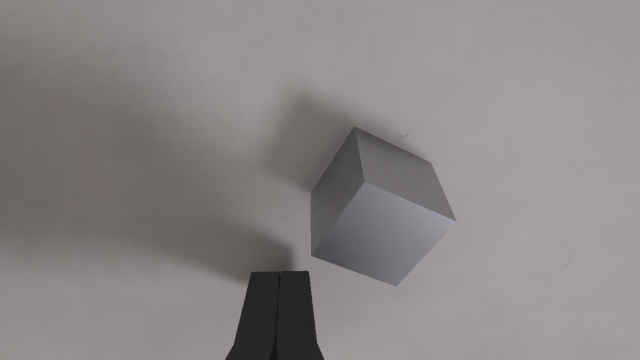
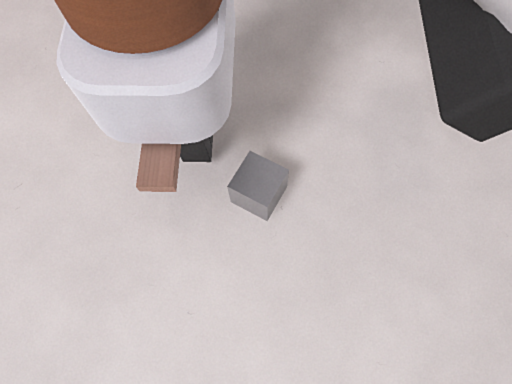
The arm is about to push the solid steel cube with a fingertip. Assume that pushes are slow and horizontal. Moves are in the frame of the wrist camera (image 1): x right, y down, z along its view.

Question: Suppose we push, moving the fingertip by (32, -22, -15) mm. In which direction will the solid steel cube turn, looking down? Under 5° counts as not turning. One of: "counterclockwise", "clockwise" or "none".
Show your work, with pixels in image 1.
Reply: The push goes from (281, 290) to (388, 225).
In image 1, it goes mostly right.
The center of mass is at (375, 206). Projected to the push's height, it's at (372, 194).
The push's line passes below the center of mass.
Pushing right, below the center of mass, turns it counterclockwise.
Answer: counterclockwise

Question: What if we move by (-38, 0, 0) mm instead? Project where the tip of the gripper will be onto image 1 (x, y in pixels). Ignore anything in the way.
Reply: (160, 290)

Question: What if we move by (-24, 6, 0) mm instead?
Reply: (207, 308)
